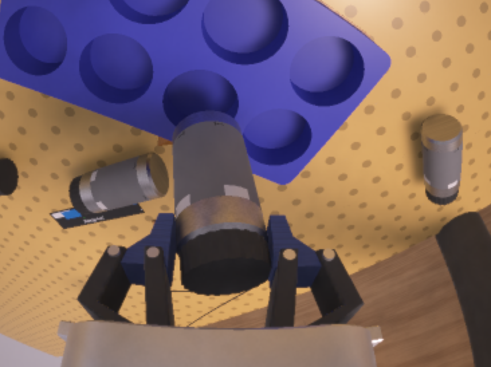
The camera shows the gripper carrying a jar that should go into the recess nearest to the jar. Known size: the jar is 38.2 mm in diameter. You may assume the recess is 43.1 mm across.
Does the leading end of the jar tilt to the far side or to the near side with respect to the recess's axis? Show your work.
Leading end at [206, 136]
50 mm back along its center line: [217, 209]
If it were straight, that would be at [201, 203]
The difference has a component of 5.5 px to the far side
At about 1.51 px/mm, that's 5.5 / 1.51 = 3.6 mm
Its rear end leans asin(3.6 / 50) = 4° that way, so its leading end points to the near side
Answer: near side
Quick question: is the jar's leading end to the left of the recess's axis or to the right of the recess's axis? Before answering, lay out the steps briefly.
Leading end at [206, 136], recess at [200, 104]
Gap along the axis ≈ 13.0 mm
Pushed straight in, it lands at [208, 123]
Its miss has a component of 9.6 px right
Scale that way ≈ 1.75 px/mm
Offset = 9.6 / 1.75 = 5.5 mm
Answer: right
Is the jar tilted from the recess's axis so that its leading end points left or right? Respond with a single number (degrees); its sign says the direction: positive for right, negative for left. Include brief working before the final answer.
Leading end at [206, 136]
50 mm back along its center line: [217, 209]
If it were straight, that would be at [201, 203]
The difference has a component of 16.4 px right
At about 2.26 px/mm, that's 16.4 / 2.26 = 7.3 mm
Its rear end leans asin(7.3 / 50) = 8° that way, so its leading end points left
Answer: -8
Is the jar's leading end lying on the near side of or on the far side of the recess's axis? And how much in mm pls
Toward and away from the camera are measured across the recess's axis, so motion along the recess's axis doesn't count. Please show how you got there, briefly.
Leading end at [206, 136], recess at [200, 104]
Gap along the axis ≈ 13.0 mm
Pushed straight in, it lands at [208, 123]
Its miss has a component of 18.4 px to the far side
Scale that way ≈ 1.47 px/mm
Offset = 18.4 / 1.47 = 12.5 mm
Answer: far side, 12.5 mm
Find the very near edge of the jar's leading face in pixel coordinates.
[210, 111]
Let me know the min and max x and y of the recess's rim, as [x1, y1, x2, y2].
[162, 69, 238, 135]
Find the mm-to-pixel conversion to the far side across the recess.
1.5
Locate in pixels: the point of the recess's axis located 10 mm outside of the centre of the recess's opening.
[199, 113]
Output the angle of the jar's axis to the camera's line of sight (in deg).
41°
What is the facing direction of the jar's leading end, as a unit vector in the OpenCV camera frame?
[-0.12, -0.77, 0.63]
